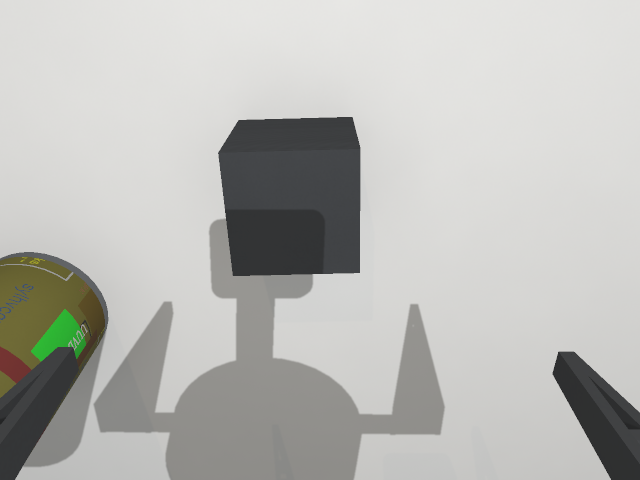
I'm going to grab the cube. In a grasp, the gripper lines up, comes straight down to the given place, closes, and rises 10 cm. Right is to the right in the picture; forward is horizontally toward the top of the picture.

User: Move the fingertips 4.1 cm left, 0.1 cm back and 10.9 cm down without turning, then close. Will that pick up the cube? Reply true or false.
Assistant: false

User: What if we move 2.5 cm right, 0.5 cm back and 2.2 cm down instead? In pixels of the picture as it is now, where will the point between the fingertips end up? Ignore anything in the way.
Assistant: [410, 319]

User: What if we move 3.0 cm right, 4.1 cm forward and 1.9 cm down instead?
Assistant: [456, 153]

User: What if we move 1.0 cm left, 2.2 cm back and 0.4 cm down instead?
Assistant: [273, 423]

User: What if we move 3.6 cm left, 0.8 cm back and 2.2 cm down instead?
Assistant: [182, 330]

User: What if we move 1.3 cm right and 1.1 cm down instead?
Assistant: [370, 331]

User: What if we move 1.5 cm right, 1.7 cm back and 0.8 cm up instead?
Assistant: [386, 446]

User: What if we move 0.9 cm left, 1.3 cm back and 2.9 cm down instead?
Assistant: [284, 330]
